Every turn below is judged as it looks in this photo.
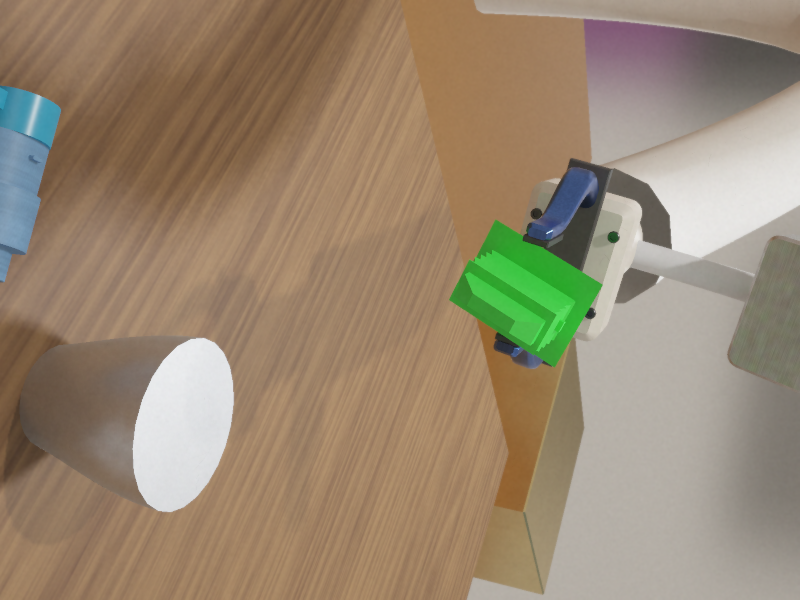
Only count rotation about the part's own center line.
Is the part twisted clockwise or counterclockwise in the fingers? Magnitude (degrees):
clockwise, 13°
